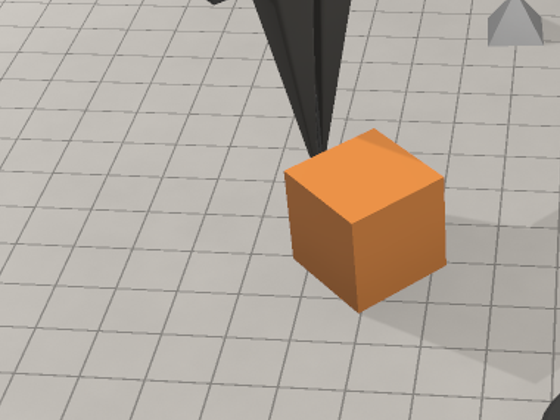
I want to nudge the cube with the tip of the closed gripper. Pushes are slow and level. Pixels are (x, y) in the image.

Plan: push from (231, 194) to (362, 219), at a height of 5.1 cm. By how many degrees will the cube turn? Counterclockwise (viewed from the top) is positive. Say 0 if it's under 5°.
23
